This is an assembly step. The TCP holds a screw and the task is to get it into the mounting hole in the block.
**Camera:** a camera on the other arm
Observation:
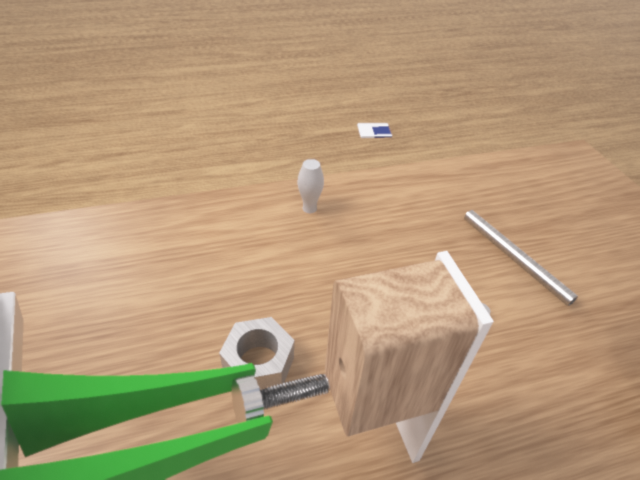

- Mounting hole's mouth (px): (342, 368)
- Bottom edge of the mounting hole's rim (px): (345, 379)
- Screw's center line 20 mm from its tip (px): (278, 395)
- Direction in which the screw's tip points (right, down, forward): [0.90, -0.10, 0.42]
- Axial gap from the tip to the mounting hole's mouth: 7.8 mm
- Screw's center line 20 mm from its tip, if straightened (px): (276, 395)
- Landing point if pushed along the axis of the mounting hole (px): (344, 378)
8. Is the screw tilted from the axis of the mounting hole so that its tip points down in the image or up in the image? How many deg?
0 degrees
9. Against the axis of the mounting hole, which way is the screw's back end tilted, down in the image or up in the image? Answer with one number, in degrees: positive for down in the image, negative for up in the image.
0
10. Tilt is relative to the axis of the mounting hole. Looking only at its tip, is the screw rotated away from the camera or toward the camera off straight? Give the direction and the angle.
Away from the camera, 12°
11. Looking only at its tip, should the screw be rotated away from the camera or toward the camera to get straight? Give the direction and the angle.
Toward the camera, 12°
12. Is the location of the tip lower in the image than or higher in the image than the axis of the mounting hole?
Lower
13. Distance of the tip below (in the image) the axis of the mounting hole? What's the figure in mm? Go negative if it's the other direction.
3.9
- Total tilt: 12 degrees
